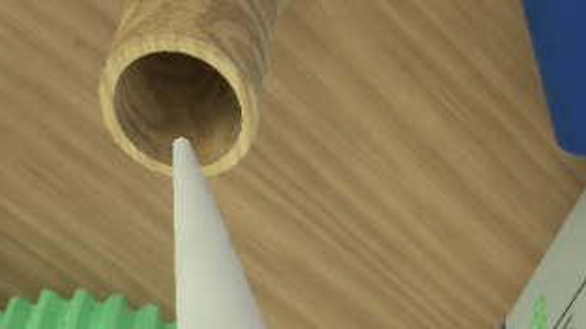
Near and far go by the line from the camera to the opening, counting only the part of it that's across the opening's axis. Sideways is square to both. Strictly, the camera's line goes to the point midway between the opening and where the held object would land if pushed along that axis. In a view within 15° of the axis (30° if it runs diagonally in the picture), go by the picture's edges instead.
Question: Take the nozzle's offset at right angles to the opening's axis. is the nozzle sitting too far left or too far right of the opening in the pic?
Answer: too far right
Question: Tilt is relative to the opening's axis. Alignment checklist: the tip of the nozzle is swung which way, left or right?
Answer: left
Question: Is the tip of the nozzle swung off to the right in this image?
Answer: No.
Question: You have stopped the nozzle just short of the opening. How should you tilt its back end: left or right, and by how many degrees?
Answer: Left, 13°
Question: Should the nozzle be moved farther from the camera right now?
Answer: Yes
